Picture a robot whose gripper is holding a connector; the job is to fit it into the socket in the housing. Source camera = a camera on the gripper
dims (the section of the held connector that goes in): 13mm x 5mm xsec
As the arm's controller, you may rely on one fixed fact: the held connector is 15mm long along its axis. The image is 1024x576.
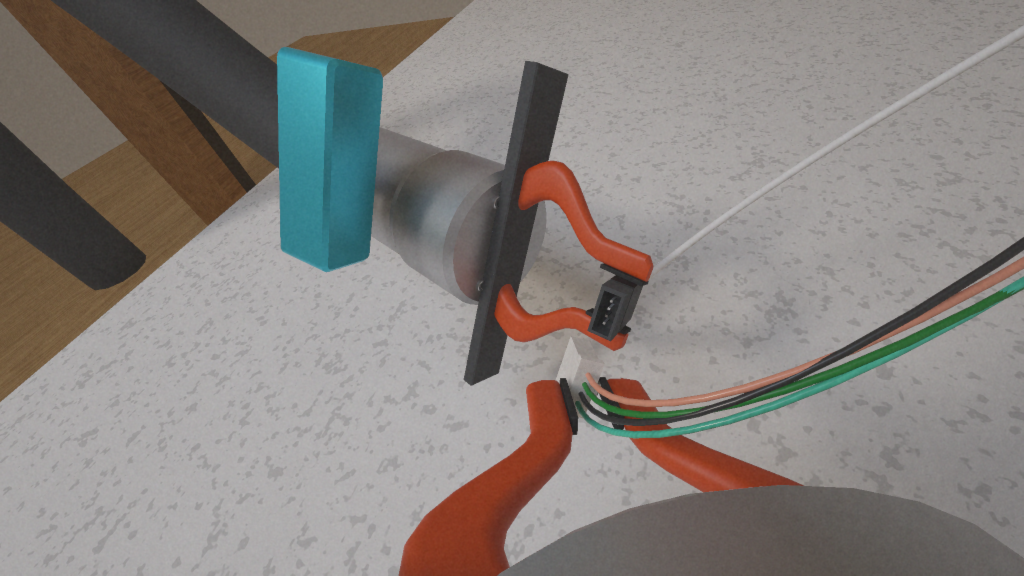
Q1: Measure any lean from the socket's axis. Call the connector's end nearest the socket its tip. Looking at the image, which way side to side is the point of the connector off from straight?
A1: Left

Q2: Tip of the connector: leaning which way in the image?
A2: Left

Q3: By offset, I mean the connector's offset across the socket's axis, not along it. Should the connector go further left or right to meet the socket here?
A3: right

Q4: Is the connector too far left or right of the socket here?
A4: left

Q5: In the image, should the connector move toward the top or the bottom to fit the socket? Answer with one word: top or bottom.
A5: top

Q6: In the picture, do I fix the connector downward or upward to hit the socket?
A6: Fix it upward in the picture.

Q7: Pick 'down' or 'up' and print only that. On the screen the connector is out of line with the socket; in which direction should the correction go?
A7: up

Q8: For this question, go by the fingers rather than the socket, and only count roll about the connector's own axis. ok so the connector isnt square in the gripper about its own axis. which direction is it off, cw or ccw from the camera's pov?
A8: cw

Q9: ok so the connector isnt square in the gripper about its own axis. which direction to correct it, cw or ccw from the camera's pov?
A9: ccw

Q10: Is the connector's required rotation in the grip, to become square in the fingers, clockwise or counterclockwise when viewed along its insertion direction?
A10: Counterclockwise
